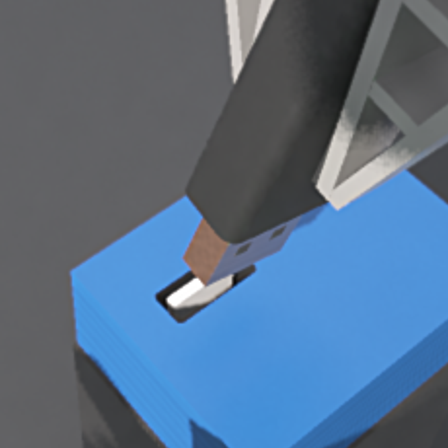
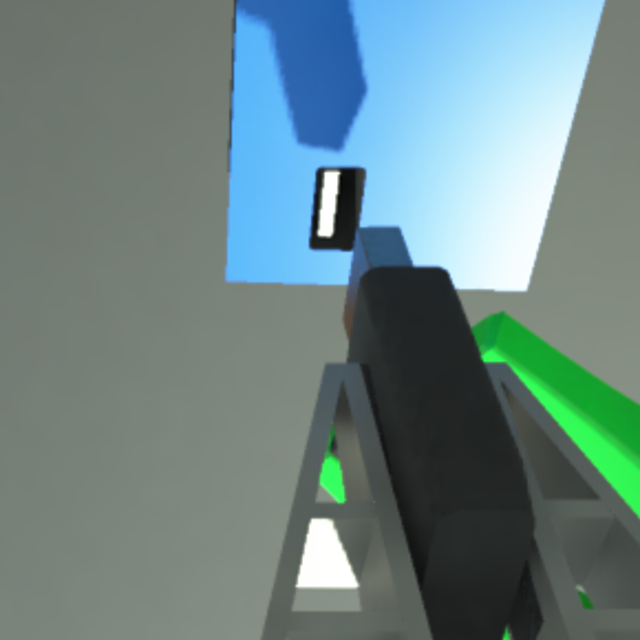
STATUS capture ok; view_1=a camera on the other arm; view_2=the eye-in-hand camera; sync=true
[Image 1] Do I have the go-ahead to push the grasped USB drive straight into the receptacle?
No. Swing the grasped USB drive's tail end 15 degrees left and 4 degrees to the near side, pivoting on its leading end. Twist it 3 degrees counterclockwise, as seen from its tail end. Move the grasped USB drive 2.7 mm left and 2.0 mm to the far side. Then slide it straight in.
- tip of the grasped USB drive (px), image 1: (232, 254)
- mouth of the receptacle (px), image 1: (206, 282)
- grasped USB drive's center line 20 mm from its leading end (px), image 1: (295, 142)
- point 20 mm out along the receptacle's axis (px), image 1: (214, 184)
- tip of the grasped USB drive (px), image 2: (370, 274)
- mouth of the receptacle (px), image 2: (336, 210)
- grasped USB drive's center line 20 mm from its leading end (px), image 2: (408, 392)
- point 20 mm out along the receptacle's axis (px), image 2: (338, 349)
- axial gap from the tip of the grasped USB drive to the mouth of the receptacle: 9.8 mm
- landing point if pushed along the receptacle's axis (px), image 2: (368, 208)
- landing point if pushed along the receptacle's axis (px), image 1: (226, 299)
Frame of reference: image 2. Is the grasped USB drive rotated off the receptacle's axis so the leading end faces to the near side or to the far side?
far side
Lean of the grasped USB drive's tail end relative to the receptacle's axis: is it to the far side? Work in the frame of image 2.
no
